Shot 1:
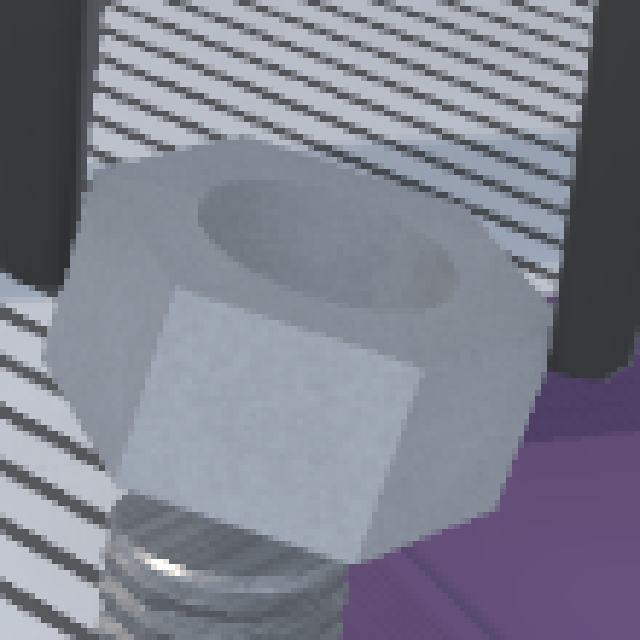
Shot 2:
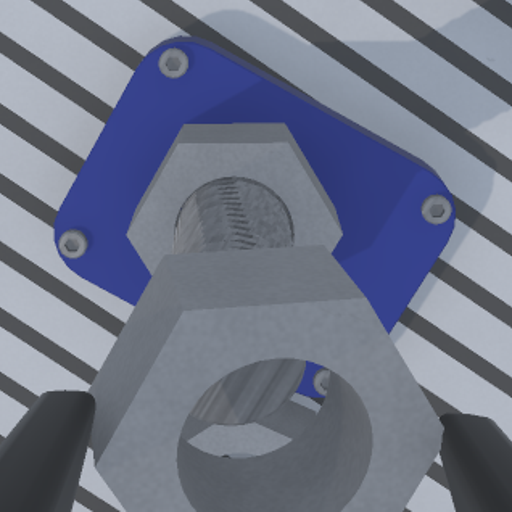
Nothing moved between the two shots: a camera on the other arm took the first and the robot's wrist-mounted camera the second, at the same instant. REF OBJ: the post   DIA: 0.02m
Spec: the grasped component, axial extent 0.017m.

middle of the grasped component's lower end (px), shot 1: [265, 436]
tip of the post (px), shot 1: [230, 523]
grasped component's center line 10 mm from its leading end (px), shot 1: [301, 324]
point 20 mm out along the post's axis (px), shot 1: [254, 288]
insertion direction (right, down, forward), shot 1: [-0.06, 0.92, 0.39]
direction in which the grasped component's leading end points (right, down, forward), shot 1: [-0.24, 0.87, 0.43]
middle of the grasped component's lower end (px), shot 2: [245, 378]
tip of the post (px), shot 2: [229, 356]
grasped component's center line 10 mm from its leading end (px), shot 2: [262, 418]
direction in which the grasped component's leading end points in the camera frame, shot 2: [-0.15, -0.22, 0.97]
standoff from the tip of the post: 7.6 mm
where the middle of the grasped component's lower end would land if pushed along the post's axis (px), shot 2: [245, 352]
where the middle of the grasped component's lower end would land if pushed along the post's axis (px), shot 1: [255, 523]

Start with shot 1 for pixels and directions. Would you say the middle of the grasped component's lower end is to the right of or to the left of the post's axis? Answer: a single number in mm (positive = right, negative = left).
2.0

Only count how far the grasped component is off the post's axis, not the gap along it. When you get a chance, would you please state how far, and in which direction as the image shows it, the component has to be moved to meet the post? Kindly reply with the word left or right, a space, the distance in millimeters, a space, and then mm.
left 2.0 mm

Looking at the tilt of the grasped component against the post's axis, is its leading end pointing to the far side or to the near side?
far side

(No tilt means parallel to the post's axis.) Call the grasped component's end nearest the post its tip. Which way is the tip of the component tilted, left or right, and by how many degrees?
Left, 11 degrees
